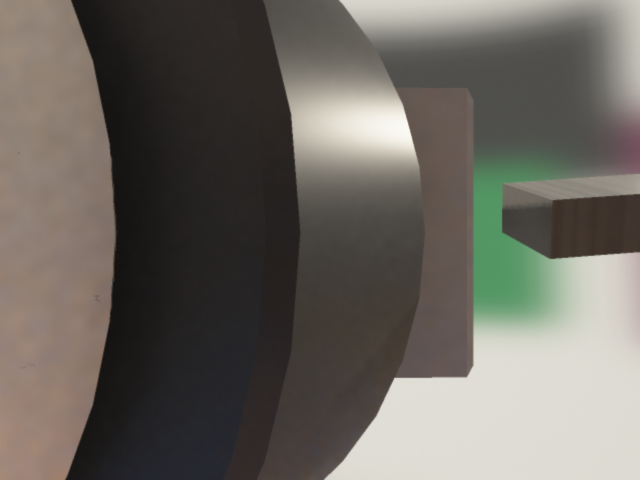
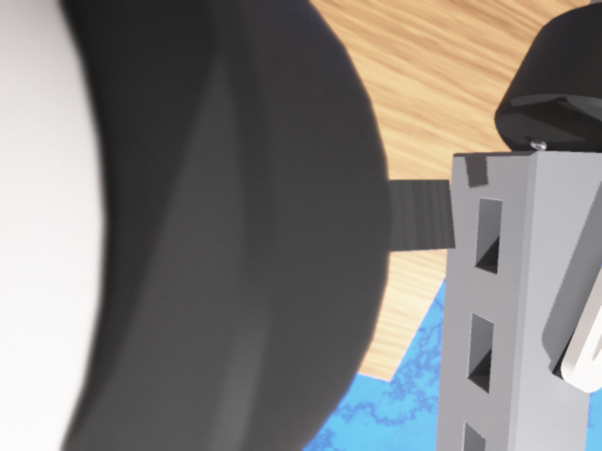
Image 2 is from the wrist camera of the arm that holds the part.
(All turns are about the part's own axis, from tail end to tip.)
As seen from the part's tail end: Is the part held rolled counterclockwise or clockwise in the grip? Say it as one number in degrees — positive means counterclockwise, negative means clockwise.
6
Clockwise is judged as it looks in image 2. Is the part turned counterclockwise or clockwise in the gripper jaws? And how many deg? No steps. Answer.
Counterclockwise, 6°
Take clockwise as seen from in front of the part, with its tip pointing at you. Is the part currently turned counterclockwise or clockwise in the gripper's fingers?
Clockwise
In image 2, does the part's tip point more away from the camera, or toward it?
Away
